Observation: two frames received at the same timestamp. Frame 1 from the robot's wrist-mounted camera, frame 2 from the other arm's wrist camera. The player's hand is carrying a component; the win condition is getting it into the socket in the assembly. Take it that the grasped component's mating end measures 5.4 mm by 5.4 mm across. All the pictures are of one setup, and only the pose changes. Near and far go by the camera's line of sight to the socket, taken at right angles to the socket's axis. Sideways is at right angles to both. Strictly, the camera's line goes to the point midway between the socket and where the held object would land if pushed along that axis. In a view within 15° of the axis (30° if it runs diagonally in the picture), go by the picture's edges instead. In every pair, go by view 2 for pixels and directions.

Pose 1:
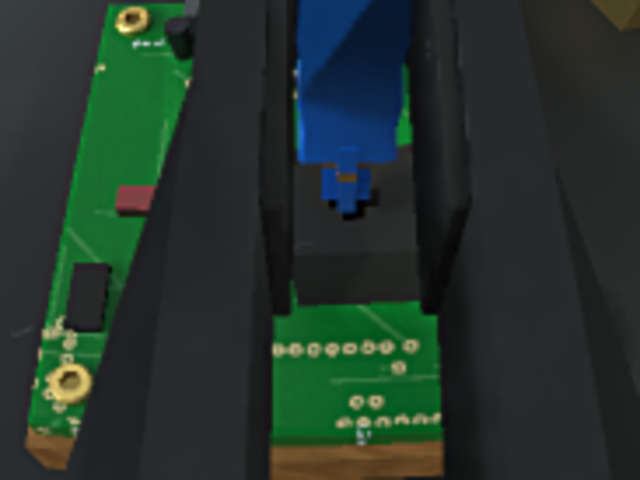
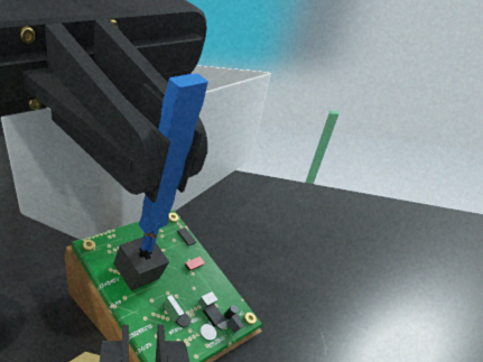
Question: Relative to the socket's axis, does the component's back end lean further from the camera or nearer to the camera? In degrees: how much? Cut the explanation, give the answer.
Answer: Further, 1°
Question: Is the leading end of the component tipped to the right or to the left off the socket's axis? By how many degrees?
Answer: Right, 8°
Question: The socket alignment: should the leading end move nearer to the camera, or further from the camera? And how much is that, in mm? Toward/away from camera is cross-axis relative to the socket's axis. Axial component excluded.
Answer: Nearer, 1.2 mm
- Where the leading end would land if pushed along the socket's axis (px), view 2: (145, 251)

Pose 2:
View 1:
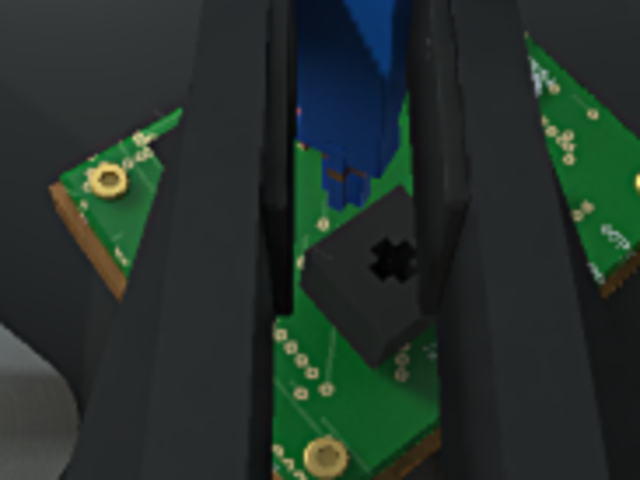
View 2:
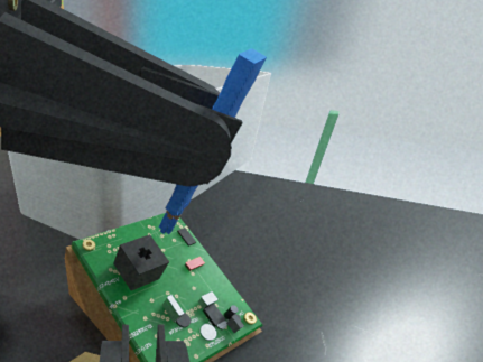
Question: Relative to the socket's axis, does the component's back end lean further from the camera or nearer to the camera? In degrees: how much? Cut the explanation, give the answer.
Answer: Further, 5°
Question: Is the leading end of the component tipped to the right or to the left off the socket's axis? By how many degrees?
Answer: 0°
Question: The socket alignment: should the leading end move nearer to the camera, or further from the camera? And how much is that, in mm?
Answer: Nearer, 7.9 mm
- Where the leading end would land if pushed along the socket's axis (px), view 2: (157, 243)

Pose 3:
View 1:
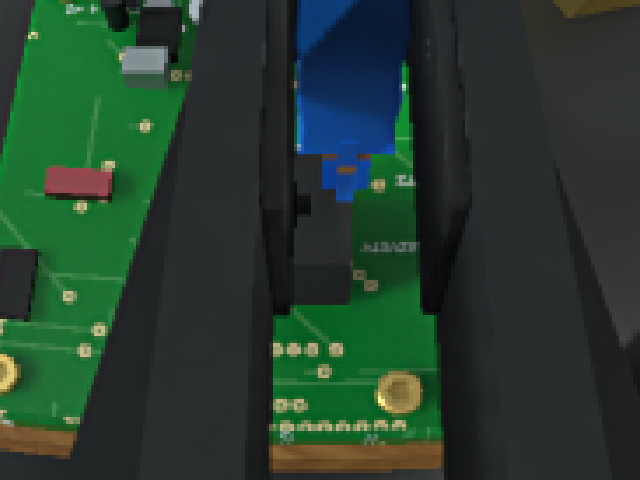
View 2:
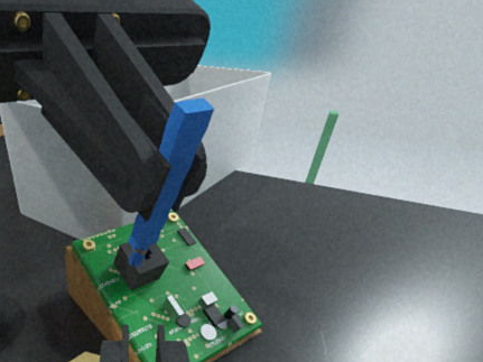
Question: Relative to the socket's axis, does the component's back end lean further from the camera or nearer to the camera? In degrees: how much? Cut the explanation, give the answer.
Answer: Further, 1°
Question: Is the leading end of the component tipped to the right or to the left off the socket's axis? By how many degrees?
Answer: Right, 2°
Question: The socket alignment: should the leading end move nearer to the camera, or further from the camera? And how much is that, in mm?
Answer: Further, 7.2 mm
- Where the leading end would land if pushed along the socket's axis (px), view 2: (134, 263)

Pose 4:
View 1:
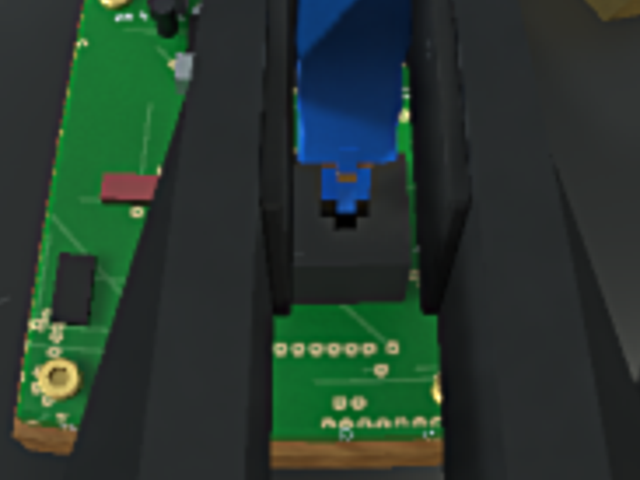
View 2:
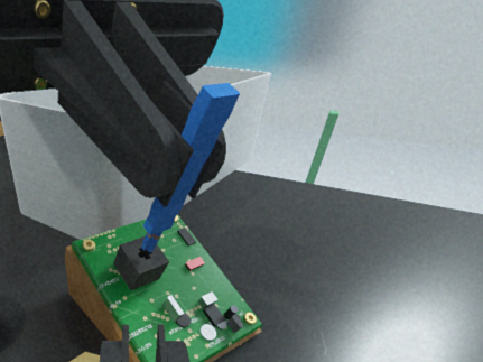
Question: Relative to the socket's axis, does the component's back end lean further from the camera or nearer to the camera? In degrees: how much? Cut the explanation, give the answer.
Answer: 0°
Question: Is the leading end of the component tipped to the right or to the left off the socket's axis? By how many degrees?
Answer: 0°
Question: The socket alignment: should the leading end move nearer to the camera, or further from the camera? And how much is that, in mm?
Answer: 0.0 mm
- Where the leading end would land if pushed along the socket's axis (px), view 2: (144, 253)

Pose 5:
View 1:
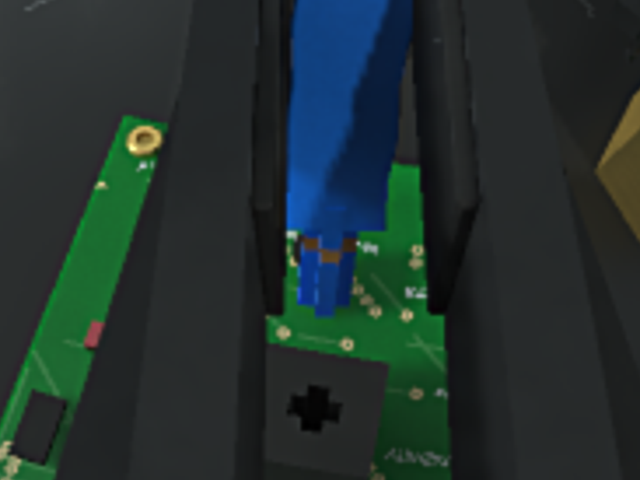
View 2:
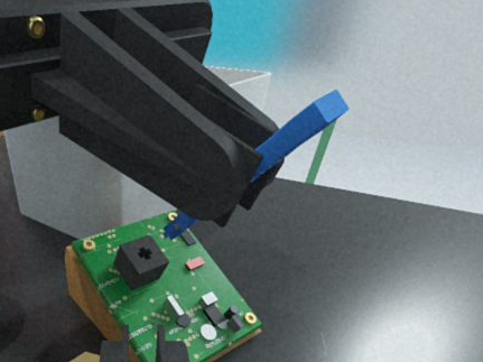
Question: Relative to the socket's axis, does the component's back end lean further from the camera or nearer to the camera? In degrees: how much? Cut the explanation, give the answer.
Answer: Nearer, 10°
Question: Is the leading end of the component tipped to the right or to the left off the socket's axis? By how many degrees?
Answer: Left, 15°
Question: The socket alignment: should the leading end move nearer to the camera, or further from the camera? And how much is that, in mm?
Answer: Further, 3.0 mm
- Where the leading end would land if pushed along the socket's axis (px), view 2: (153, 263)
